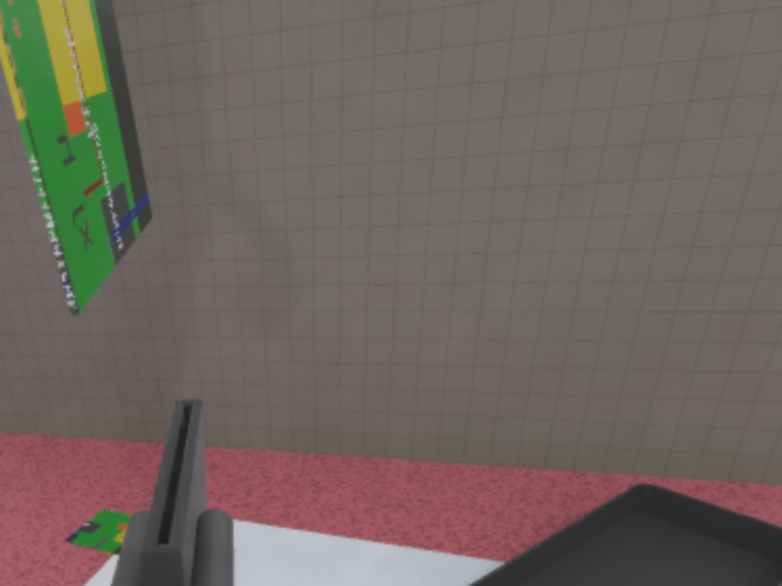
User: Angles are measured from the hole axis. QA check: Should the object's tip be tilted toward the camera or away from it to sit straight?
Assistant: The tip should be tilted 5.3° toward the camera.

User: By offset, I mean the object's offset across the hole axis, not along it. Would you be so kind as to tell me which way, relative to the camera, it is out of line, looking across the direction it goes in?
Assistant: Away from the camera

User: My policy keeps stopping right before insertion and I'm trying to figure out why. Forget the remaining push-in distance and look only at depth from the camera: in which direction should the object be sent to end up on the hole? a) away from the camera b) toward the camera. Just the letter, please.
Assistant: b

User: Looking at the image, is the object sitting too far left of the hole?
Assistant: Yes

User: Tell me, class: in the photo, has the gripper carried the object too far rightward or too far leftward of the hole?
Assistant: It has carried it too far leftward.

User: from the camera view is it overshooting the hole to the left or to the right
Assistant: to the left

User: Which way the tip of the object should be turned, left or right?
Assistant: It should be turned to the left.

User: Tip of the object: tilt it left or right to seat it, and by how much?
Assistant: Left by 6.6°

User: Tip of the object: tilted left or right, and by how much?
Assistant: Right by 6.6°
